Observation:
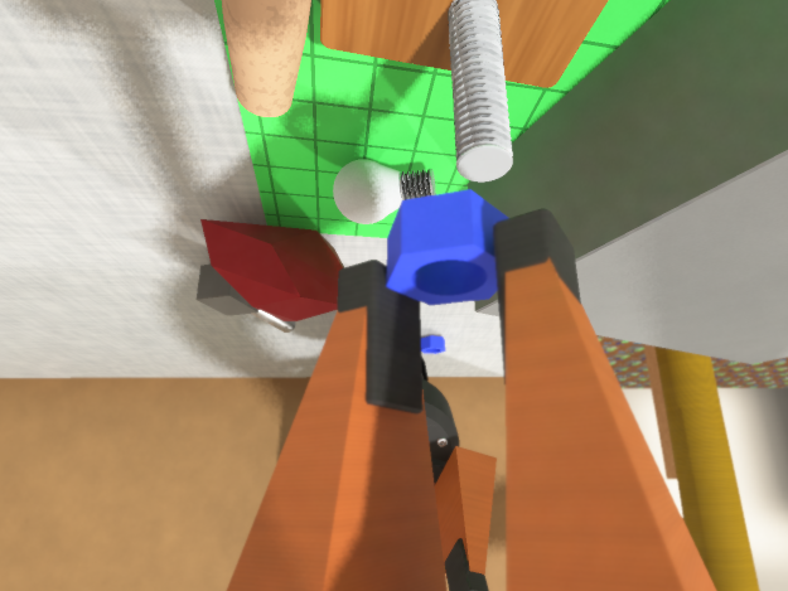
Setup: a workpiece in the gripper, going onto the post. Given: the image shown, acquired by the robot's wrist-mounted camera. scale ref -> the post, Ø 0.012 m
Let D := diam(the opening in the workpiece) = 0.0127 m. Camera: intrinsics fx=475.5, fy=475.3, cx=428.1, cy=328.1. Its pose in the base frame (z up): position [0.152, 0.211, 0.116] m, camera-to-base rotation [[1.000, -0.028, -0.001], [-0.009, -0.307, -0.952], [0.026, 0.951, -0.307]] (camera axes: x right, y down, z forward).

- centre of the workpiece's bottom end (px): (447, 227)
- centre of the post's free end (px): (484, 166)
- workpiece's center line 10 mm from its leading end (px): (449, 277)
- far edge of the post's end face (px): (484, 182)
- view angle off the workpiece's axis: 56°
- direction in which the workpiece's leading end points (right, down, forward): [-0.01, -0.93, 0.38]
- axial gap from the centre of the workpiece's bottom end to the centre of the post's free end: 19.2 mm
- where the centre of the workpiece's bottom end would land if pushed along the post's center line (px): (443, 137)
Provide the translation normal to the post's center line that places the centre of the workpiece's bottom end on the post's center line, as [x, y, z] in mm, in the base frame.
[8.7, -9.0, 0.0]
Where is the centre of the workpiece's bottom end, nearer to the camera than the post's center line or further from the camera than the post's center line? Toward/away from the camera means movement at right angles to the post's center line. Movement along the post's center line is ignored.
nearer
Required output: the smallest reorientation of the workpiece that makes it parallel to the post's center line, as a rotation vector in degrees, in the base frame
[4, 1, 0]
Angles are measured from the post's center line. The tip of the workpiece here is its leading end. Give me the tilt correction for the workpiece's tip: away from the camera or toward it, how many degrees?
Toward the camera, 4°
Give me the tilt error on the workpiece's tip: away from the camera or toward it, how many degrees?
Away from the camera, 4°
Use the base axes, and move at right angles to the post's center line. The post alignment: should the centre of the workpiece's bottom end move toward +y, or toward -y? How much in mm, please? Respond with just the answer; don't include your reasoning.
9.0 mm -y
